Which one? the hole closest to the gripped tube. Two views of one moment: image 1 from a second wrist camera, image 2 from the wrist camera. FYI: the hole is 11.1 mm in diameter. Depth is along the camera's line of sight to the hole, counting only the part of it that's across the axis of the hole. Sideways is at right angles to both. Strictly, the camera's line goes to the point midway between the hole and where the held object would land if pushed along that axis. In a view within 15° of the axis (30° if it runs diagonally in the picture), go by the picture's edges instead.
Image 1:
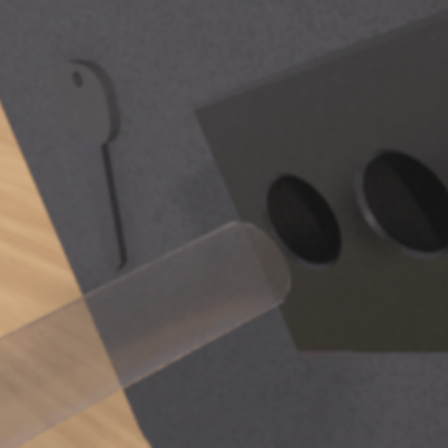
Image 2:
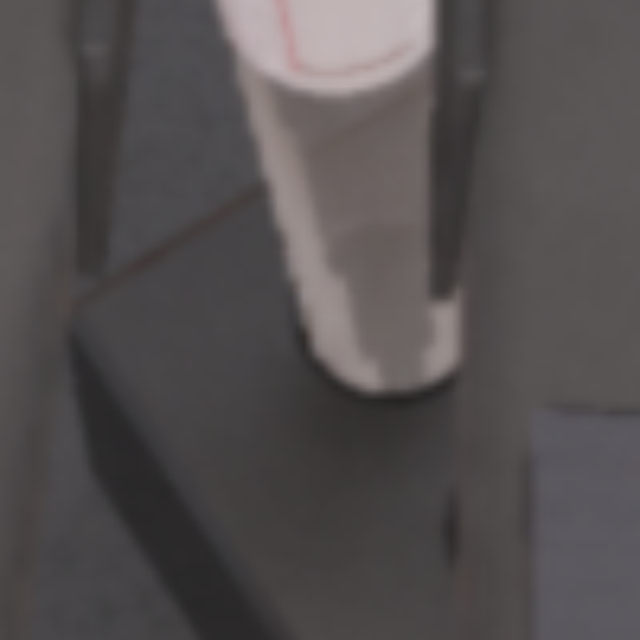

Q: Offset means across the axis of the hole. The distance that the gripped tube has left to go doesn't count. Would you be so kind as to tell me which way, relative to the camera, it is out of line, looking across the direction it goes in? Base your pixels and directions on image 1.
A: Toward the camera
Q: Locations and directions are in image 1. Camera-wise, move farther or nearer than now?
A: Farther
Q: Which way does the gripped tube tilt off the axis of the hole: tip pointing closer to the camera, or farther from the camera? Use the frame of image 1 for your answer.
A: Closer
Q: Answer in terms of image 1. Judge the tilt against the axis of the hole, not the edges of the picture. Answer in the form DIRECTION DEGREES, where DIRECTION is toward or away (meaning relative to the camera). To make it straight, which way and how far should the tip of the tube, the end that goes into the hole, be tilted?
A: away 5
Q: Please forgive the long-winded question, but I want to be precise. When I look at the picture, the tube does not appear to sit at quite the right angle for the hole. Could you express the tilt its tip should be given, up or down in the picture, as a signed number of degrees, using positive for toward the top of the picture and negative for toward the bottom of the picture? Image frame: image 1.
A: -3°
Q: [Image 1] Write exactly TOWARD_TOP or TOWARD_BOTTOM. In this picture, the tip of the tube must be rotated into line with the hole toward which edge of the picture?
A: TOWARD_BOTTOM
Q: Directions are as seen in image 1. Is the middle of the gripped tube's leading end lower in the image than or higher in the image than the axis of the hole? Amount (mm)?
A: 2.2 mm lower
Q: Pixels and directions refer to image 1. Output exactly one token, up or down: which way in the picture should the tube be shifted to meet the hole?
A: up
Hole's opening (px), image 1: (299, 221)
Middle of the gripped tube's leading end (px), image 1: (260, 259)
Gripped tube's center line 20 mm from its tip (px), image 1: (122, 330)
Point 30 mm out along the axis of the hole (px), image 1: (104, 304)
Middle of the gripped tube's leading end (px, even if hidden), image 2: (391, 311)
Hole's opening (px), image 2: (390, 307)
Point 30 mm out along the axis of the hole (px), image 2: (424, 159)
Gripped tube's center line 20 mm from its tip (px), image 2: (373, 201)
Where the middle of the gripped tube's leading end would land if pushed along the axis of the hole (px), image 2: (382, 350)
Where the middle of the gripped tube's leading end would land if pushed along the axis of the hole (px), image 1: (317, 234)
